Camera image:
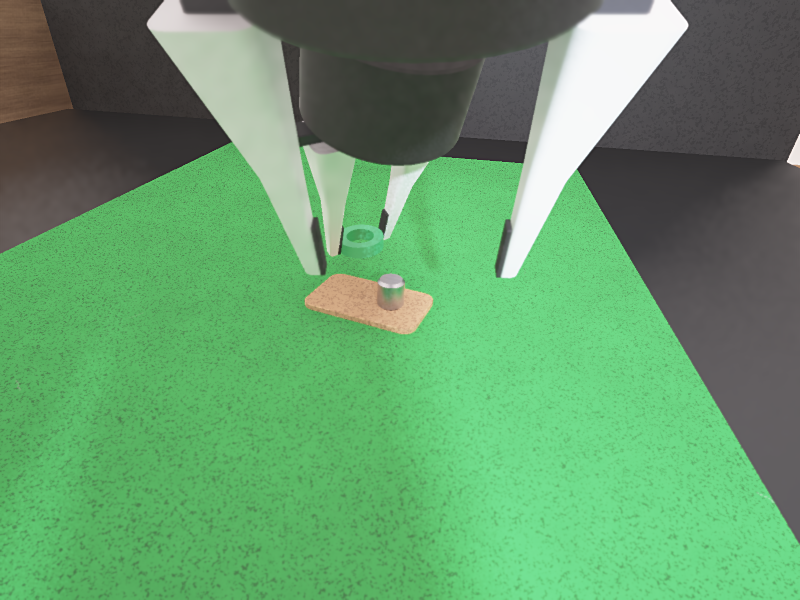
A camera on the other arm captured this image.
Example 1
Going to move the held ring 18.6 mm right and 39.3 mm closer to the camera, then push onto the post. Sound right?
No. Swing the held ring's back end 2° right and 6° farther from the camera, pivoting on its lower end. Then make that move, and guide it straight on.
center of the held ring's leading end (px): (360, 246)
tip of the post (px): (391, 279)
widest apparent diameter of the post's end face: 23 px
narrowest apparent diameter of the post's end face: 11 px
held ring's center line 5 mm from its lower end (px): (360, 239)
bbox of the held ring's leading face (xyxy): [338, 235, 383, 258]
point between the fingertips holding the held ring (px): (359, 244)
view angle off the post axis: 61°
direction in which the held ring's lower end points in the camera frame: [0.00, 0.79, 0.61]
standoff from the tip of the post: 1.8 mm
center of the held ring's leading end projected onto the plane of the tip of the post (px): (360, 249)
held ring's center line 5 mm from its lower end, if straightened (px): (360, 239)
